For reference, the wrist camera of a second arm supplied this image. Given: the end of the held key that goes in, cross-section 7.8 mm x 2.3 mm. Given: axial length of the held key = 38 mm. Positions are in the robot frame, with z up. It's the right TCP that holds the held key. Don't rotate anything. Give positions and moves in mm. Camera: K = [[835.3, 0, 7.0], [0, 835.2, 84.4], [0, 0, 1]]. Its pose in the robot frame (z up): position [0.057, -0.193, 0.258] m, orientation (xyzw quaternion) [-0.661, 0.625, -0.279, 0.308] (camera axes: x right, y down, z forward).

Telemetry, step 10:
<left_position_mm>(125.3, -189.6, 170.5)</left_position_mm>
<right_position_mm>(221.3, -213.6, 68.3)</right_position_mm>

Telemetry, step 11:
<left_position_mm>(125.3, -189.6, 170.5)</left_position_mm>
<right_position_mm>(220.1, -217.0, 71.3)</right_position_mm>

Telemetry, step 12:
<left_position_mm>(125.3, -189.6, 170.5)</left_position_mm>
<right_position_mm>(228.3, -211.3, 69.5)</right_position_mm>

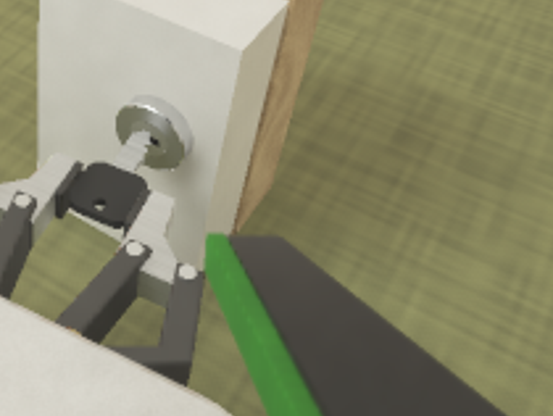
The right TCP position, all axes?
(228.3, -211.3, 69.5)
